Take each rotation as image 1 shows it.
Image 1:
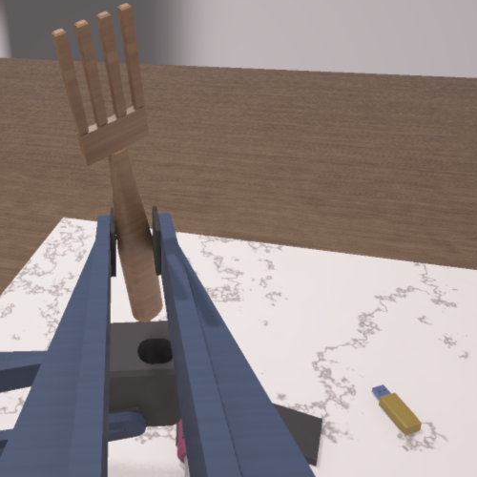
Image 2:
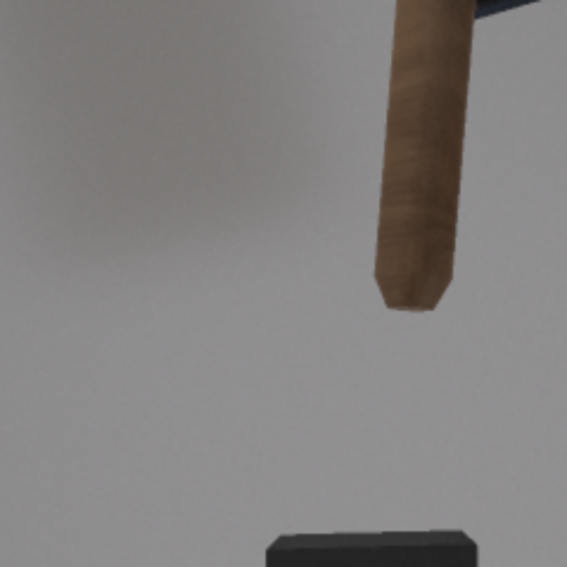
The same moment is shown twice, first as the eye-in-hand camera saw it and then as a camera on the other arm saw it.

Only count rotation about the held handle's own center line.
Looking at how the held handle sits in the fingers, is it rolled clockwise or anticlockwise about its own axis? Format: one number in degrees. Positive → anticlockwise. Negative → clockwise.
+29
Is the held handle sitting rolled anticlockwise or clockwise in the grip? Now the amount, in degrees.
Anticlockwise, 29 degrees
